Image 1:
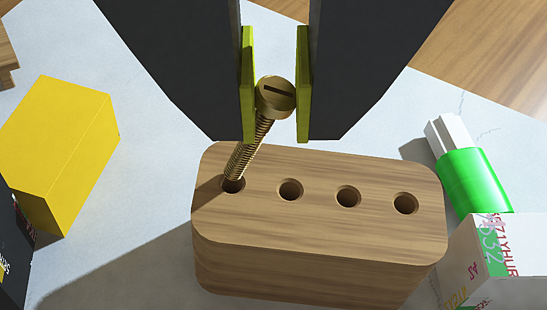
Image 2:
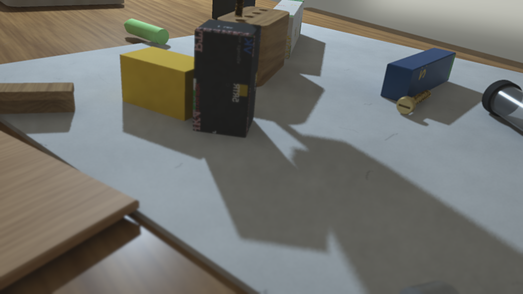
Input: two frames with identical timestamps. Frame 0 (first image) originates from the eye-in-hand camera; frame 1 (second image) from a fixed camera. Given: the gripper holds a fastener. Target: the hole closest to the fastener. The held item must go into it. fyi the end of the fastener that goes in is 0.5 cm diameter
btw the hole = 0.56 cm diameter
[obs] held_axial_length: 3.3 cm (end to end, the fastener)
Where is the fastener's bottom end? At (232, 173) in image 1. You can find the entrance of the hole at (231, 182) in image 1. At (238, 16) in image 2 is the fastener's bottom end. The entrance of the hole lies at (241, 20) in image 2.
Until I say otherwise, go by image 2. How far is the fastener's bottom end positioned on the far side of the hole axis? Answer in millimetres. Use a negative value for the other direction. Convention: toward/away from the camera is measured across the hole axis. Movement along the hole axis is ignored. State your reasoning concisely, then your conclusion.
Image 2: tip at (238, 16), hole at (241, 20)
Image 1: tip at (232, 173), hole at (231, 182)
Let g be the gap along the axis, d the offset away from image 2's camera, and s the offset to the right in image 2
s ≈ -1.8 mm
In image 2 it looks 1.8 mm out along the axis: 0.98 g + 0.18 d = 1.8
In image 1 it looks 0.1 mm across the axis (right is positive): 0.97 d + 0.25 s = 0.1
Solving: g = 1.7 mm, d = 0.6 mm
So: 0.6
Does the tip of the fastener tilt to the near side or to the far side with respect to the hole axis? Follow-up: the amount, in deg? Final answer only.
15° to the near side
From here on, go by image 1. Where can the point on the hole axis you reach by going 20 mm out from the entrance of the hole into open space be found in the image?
(234, 136)
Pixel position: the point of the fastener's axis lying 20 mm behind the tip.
(258, 127)
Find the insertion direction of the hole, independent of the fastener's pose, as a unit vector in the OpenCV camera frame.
[-0.09, 0.56, 0.82]
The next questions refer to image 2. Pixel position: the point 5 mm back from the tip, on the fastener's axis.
(239, 7)
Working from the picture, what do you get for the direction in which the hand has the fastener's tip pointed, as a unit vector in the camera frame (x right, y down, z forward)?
[-0.13, 0.97, 0.20]
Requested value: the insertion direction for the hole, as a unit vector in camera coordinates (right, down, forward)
[-0.09, 0.89, 0.45]
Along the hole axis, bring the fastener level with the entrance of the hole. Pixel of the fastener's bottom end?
(238, 19)
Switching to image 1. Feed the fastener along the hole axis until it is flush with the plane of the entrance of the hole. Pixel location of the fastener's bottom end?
(232, 176)
